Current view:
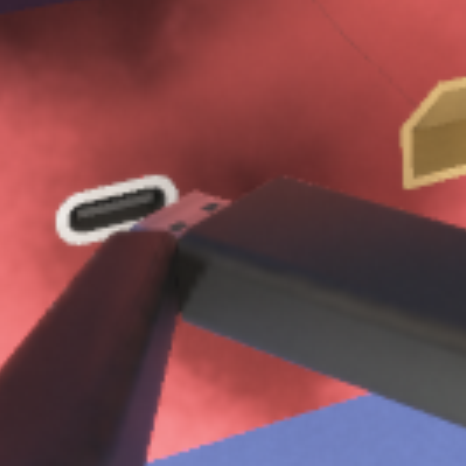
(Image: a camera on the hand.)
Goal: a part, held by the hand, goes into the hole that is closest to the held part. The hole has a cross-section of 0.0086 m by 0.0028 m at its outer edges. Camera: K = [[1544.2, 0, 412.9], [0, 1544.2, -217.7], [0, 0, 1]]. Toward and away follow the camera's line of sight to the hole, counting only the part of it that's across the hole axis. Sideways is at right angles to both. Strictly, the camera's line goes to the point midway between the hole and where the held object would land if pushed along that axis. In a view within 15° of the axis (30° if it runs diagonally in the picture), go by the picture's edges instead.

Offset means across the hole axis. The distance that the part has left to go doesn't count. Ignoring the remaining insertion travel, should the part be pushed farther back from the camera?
Yes.

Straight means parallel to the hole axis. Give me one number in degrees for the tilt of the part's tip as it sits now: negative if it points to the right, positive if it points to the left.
+28°

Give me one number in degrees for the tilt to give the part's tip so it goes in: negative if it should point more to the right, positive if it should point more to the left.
-28°
